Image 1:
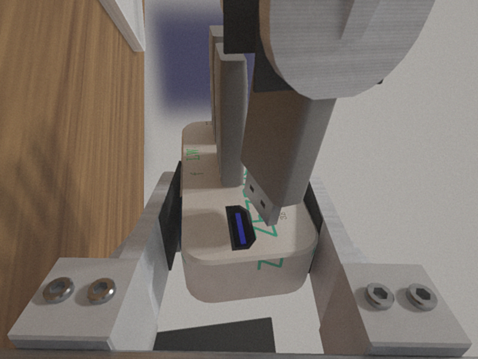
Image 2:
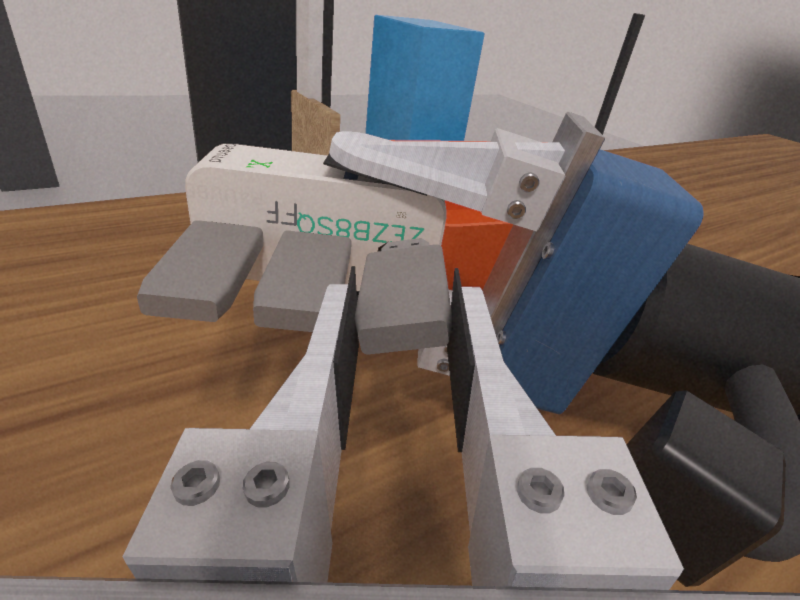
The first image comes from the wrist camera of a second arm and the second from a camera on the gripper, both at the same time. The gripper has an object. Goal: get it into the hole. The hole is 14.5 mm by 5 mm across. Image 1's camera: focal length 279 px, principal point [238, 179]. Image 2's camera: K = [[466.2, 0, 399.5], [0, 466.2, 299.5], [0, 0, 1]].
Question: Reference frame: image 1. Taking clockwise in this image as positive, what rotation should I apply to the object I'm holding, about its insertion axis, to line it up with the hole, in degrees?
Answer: +15°
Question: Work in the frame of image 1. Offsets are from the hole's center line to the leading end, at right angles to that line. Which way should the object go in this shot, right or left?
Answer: It should go left.
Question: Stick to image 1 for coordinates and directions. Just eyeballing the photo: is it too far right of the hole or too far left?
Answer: It's too far right.
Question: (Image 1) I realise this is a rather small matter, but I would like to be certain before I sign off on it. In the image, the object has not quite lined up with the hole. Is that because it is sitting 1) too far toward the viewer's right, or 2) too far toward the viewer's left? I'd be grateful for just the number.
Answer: 1
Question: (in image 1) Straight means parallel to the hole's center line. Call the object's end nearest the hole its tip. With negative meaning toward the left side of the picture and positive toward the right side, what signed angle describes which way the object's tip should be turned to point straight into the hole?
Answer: +5°
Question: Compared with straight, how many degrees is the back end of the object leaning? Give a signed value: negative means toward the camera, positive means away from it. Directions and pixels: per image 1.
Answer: +2°
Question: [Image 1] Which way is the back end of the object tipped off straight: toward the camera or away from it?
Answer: The back end is tipped away from the camera.
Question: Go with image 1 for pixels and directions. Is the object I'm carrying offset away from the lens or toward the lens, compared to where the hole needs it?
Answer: It's offset away from the lens.
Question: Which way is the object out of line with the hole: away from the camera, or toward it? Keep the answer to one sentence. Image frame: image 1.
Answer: It is out of line away from the camera.
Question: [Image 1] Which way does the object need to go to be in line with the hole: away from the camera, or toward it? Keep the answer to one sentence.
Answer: It needs to go toward the camera.
